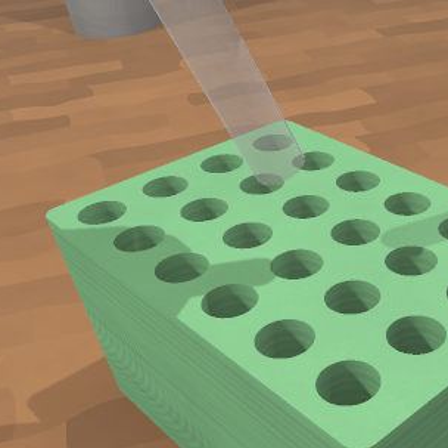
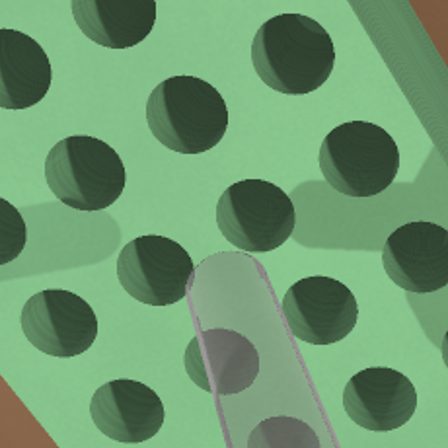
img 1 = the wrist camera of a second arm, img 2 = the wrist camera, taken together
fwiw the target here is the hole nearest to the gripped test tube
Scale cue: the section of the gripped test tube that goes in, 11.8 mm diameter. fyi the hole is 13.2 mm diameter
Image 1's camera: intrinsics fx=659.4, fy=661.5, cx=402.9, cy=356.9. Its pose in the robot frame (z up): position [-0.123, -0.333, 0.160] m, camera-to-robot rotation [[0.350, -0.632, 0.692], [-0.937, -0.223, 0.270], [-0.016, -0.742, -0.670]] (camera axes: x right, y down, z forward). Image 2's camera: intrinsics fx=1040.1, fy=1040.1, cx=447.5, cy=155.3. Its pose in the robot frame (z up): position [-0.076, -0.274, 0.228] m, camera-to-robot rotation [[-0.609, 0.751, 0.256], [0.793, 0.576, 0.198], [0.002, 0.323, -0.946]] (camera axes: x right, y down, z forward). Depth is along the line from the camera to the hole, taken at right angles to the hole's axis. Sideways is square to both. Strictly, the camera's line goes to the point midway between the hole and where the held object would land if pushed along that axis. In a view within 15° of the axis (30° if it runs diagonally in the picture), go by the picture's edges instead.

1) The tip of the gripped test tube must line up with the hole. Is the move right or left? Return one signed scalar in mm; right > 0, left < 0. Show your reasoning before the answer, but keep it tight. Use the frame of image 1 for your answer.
Tip at (282, 171), hole at (296, 263)
Gap along the axis ≈ 24.4 mm
Pushed straight in, it lands at (296, 262)
Its miss has a component of 0.2 px left
Scale that way ≈ 4.05 px/mm
Offset = 0.2 / 4.05 = 0.0 mm
Answer: 0.0
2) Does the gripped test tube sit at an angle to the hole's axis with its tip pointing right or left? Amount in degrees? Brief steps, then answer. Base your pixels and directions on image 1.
Tip at (282, 171)
30 mm back along its center line: (208, 40)
If it were straight, that would be at (261, 27)
The difference has a component of 54.9 px left
At about 5.22 px/mm, that's 54.9 / 5.22 = 10.5 mm
Its tail end leans asin(10.5 / 30) = 20° that way, so its tip points right
Answer: Right, 20°
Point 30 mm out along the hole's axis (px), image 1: (279, 148)
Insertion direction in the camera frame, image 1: [0.02, 0.74, 0.67]
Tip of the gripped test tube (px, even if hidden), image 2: (226, 284)
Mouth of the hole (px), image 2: (255, 216)
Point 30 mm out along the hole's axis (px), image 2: (218, 297)
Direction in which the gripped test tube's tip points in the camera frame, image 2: [-0.35, -0.36, 0.86]
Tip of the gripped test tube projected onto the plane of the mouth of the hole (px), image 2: (255, 220)
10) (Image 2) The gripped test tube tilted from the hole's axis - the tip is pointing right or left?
Left
